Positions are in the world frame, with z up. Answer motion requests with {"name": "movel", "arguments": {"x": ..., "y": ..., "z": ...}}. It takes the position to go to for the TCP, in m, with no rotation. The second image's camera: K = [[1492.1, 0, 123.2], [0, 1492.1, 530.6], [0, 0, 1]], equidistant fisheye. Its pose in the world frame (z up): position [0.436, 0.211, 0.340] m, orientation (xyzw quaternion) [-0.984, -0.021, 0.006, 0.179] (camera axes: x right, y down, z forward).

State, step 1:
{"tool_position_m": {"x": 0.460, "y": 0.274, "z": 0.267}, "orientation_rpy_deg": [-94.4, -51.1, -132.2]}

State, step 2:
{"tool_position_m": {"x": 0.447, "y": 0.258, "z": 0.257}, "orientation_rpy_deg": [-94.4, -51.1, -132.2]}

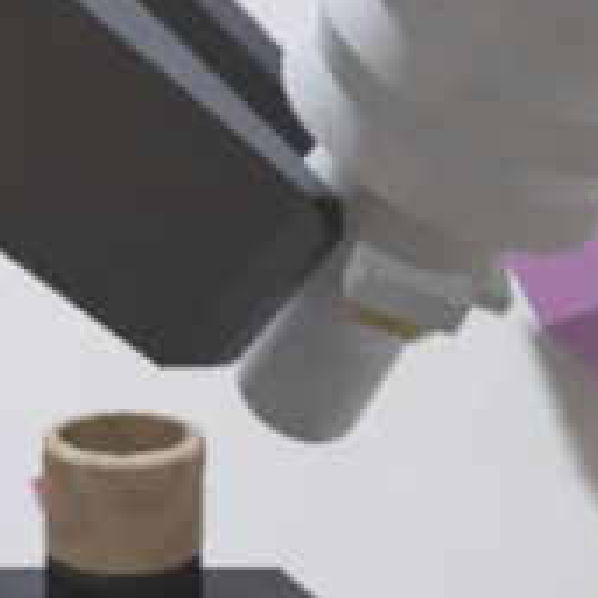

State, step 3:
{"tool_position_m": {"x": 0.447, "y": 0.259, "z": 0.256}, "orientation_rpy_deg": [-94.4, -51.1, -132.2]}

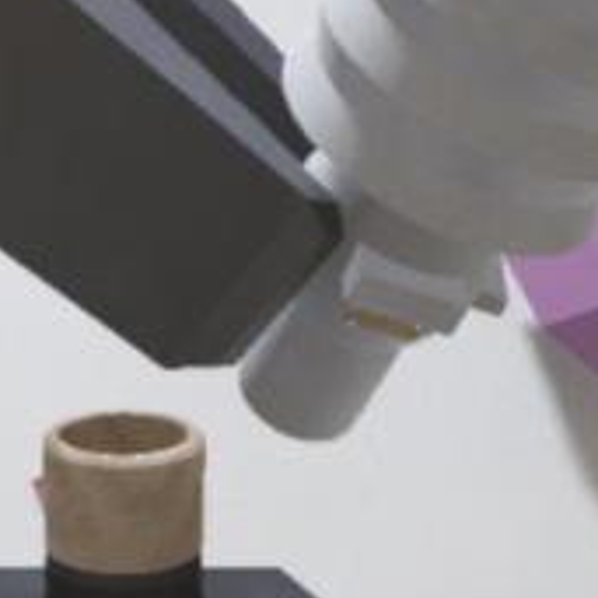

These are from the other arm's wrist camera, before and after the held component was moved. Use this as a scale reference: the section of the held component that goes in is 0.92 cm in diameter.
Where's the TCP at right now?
{"x": 0.447, "y": 0.259, "z": 0.256}
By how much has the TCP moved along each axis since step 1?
{"x": -0.013, "y": -0.015, "z": -0.011}
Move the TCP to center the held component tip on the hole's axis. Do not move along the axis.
{"name": "movel", "arguments": {"x": 0.435, "y": 0.261, "z": 0.254}}
